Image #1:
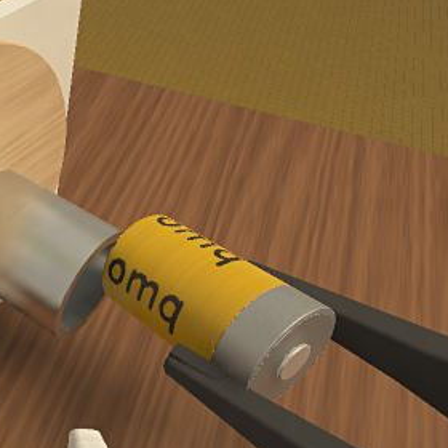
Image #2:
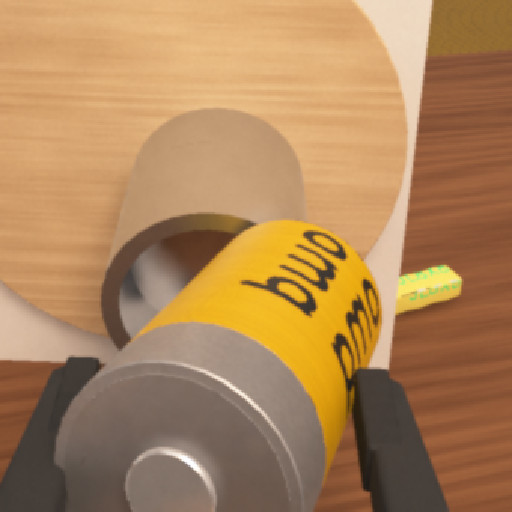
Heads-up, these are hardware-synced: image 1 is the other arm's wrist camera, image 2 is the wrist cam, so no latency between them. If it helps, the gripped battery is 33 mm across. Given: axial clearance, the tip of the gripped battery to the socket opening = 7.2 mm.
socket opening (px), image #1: (92, 287)
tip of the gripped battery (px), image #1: (139, 259)
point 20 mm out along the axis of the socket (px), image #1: (141, 317)
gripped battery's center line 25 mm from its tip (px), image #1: (193, 295)
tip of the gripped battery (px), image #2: (293, 305)
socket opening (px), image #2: (208, 306)
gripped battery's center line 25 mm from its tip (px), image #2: (255, 363)
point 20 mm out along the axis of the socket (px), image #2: (203, 376)
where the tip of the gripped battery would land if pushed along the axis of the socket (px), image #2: (292, 282)
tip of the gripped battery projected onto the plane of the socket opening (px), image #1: (122, 249)
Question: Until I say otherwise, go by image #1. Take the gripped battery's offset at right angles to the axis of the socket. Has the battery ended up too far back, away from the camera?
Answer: Yes
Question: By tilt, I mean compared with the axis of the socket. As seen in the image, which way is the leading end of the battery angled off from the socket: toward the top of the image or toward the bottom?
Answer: top
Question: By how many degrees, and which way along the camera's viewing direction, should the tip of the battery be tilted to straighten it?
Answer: 22° toward the camera
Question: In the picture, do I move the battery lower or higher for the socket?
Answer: Move it lower in the picture.
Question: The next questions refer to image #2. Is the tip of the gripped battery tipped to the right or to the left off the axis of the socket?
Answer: right
